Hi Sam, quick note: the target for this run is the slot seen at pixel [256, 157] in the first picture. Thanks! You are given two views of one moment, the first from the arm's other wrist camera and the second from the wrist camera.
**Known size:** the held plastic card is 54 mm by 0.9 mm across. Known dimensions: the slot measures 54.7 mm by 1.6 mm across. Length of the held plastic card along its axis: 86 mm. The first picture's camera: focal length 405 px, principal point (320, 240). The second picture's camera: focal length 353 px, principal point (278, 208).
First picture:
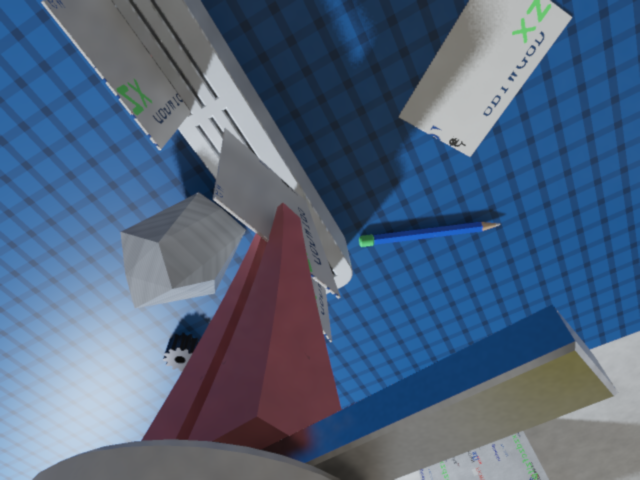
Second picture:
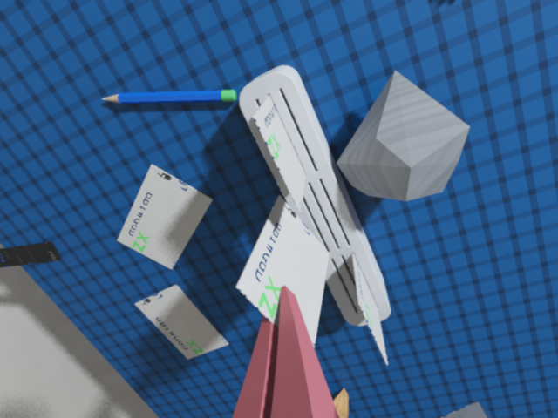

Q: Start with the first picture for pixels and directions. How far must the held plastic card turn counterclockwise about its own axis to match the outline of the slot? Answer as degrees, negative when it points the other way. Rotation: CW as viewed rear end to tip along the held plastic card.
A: -14

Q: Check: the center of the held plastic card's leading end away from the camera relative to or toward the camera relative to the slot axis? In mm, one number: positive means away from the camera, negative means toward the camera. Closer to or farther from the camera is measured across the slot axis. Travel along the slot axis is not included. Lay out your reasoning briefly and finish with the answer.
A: The first picture: tip at (267, 166), slot at (256, 157)
The second picture: tip at (304, 225), slot at (313, 221)
Let g be the gap along the axis, d the offset away from the first picture's camera, and s the offset to the right in the first picture
s ≈ 6.3 mm
In the first picture it looks 3.3 mm out along the axis: 0.35 g + 0.94 d - 0.04 s = 3.3
In the second picture it looks 2.7 mm out along the axis: 0.49 g - 0.83 d - 0.25 s = 2.7
Solving: g = 9.3 mm, d = 0.3 mm
So: 0.3

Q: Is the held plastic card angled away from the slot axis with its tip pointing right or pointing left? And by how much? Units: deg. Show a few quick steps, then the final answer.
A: Tip at (267, 166)
50 mm back along its center line: (274, 206)
If it were straight, that would be at (261, 214)
The difference has a component of 11.7 px right
At about 2.59 px/mm, that's 11.7 / 2.59 = 4.5 mm
Its rear end leans asin(4.5 / 50) = 5° that way, so its tip points left
So: Left, 5°

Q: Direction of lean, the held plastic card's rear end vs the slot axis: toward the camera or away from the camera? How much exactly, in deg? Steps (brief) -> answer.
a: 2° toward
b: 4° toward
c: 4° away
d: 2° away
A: If it were straight, the held plastic card would be seen about 22° from end-on
It's seen about 18° from end-on
Its rear end leans 22 - 18 = 4° toward the camera, so its tip points away from the camera
So: b
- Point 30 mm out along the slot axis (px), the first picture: (251, 180)
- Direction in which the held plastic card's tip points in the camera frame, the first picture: [-0.17, -0.47, 0.87]
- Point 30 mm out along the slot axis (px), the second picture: (312, 245)
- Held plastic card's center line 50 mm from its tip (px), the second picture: (290, 274)
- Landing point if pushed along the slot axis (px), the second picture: (305, 218)
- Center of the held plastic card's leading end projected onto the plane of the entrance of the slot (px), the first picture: (268, 160)

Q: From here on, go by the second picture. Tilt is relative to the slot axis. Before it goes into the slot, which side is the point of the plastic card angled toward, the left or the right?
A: It's angled toward the right.
